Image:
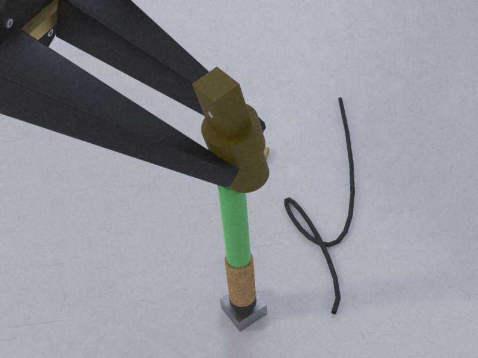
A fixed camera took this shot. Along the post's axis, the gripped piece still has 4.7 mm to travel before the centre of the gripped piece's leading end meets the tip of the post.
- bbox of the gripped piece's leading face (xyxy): [226, 157, 269, 193]
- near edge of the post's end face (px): (231, 190)
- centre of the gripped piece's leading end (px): (247, 175)
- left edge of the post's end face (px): (220, 183)
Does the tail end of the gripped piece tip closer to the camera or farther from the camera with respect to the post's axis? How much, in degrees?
5 degrees closer
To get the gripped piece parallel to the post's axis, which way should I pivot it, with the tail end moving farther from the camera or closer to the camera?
farther
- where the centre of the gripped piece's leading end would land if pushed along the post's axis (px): (248, 181)
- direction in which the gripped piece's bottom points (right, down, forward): [0.22, 0.58, 0.78]
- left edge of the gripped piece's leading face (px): (226, 179)
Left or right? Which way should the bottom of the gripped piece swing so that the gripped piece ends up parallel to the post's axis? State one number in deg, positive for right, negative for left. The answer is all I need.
-10
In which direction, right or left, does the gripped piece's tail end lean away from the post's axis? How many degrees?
10 degrees left
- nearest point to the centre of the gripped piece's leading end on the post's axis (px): (230, 176)
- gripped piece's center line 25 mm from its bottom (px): (237, 145)
